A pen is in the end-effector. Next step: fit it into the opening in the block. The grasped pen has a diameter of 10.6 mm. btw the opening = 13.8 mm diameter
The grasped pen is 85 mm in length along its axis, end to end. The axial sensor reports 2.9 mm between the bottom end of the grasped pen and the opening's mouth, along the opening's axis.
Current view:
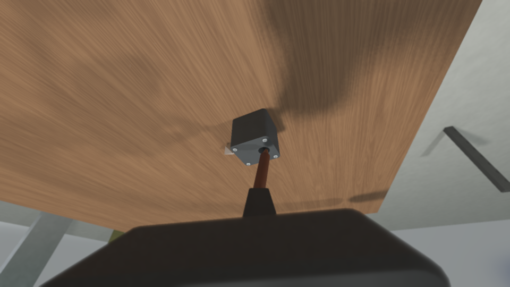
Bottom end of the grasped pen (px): (266, 148)
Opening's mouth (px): (264, 150)
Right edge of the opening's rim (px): (269, 150)
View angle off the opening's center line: 53 degrees
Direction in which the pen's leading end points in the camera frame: [0.16, -0.55, 0.82]
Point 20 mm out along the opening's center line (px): (265, 165)
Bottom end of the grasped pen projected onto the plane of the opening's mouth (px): (266, 146)
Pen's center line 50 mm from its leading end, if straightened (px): (269, 189)

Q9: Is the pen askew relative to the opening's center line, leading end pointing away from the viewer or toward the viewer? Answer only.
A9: Away

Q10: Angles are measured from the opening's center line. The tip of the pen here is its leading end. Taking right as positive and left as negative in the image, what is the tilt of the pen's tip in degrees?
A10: 9°

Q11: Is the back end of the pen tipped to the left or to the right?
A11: left

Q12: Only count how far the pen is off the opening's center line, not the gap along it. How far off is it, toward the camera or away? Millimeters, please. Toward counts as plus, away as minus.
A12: +7.8 mm

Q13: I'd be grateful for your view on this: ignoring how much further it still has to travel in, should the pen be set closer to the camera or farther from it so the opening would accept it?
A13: farther
